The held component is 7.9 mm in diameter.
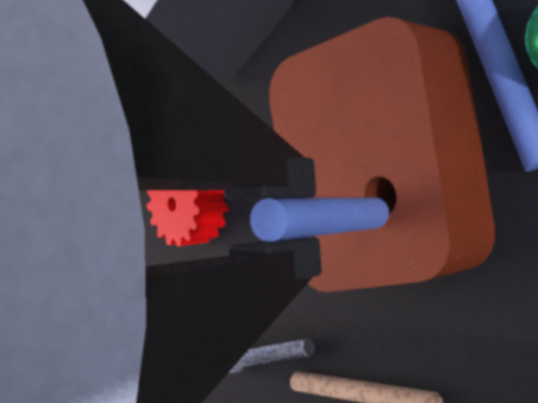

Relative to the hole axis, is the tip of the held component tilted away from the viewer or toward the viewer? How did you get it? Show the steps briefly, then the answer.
If it were straight, the held component would be seen about 37° from end-on
It's seen about 21° from end-on
Its rear end leans 37 - 21 = 16° toward the viewer, so its tip points away from the viewer
Final answer: Away

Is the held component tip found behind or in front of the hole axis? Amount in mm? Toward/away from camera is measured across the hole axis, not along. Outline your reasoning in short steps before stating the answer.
Tip at [374, 213], hole at [379, 196]
Gap along the axis ≈ 1.3 mm
Pushed straight in, it lands at [377, 212]
Its miss has a component of 3.7 px away from the viewer
Scale that way ≈ 3.13 px/mm
Offset = 3.7 / 3.13 = 1.2 mm
Final answer: Behind, 1.2 mm

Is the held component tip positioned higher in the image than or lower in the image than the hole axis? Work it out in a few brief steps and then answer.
Tip at [374, 213], hole at [379, 196]
Gap along the axis ≈ 1.3 mm
Pushed straight in, it lands at [377, 212]
Its miss has a component of 15.6 px toward the bottom of the picture
Scale that way ≈ 3.9 px/mm
Offset = 15.6 / 3.9 = 4.0 mm
Final answer: Lower

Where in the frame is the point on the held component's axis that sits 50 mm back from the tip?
[281, 219]

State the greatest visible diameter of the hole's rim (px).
40 px

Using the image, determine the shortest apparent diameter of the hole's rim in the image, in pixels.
32 px

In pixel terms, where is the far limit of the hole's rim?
[363, 198]

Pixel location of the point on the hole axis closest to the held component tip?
[376, 197]

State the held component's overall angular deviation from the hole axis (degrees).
17 degrees
